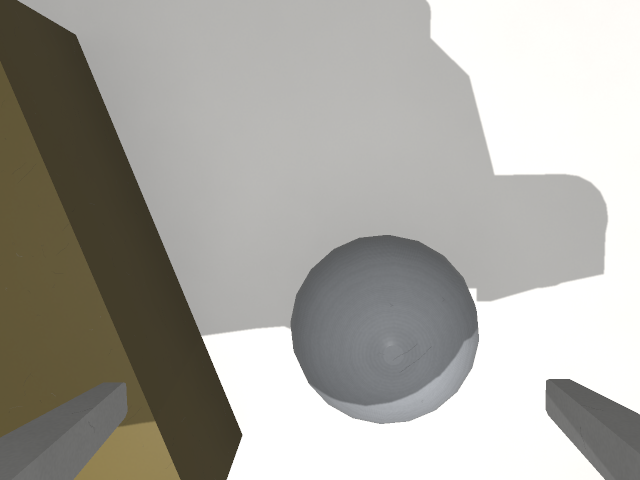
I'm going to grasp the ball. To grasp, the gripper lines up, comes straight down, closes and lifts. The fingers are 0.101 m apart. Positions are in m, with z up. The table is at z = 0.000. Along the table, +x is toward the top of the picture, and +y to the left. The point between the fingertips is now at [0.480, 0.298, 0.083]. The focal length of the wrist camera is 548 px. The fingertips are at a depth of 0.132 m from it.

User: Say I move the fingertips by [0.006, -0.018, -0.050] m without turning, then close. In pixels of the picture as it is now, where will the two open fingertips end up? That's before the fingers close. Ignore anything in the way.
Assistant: [235, 322] and [541, 319]

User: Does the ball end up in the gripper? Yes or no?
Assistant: Yes

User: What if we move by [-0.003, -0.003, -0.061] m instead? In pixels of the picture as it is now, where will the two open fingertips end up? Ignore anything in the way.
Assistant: [199, 338] and [486, 336]

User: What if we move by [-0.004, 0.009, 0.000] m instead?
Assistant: [92, 413] and [508, 410]

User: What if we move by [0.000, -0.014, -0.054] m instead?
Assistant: [226, 336] and [524, 333]

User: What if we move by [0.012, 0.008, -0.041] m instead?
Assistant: [148, 310] and [470, 307]
